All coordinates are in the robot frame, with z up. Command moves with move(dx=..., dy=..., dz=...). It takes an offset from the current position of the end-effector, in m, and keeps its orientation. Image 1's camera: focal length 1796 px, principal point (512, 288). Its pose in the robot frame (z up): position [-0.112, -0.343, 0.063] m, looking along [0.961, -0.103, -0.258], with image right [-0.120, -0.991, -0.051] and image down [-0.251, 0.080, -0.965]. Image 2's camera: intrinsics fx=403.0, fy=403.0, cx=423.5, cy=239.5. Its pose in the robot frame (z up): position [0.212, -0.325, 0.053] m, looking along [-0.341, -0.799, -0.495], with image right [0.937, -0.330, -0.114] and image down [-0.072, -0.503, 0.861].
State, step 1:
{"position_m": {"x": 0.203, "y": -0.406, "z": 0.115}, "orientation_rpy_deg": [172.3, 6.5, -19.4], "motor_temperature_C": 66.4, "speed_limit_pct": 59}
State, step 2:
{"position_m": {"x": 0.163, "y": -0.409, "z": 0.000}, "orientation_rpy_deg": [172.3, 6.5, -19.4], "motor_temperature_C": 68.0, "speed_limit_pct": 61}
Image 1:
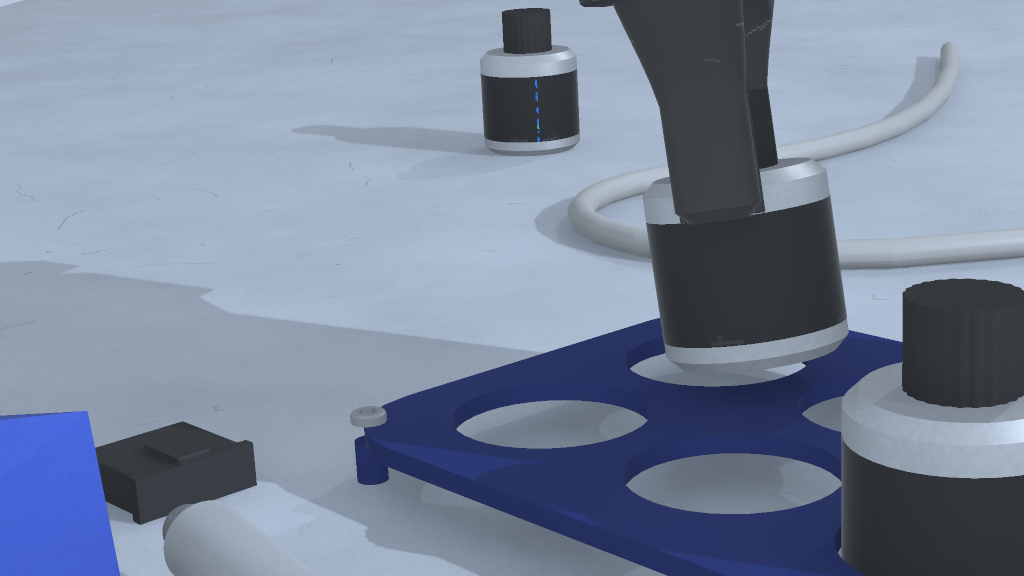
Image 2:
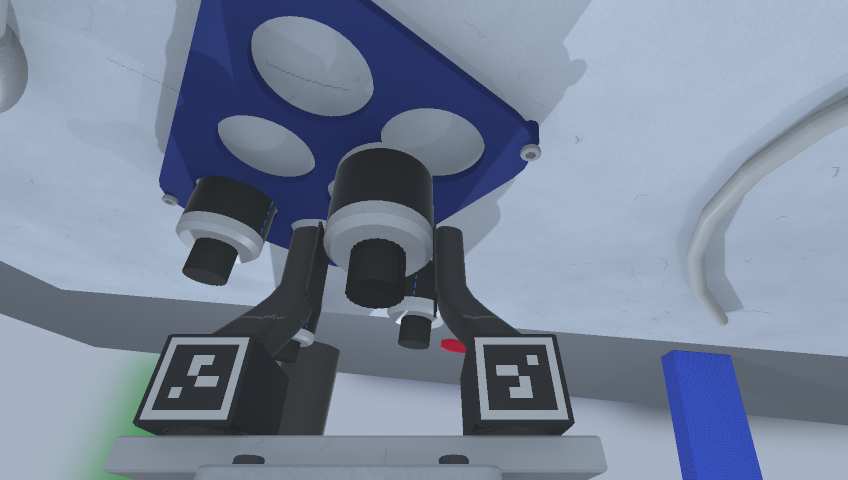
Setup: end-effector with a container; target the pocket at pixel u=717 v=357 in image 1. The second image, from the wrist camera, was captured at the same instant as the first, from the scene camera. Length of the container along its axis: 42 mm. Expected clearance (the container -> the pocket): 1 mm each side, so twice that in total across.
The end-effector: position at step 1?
{"x": 0.203, "y": -0.406, "z": 0.115}
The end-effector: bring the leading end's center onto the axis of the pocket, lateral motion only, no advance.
move(dx=0.016, dy=0.003, dz=0.000)
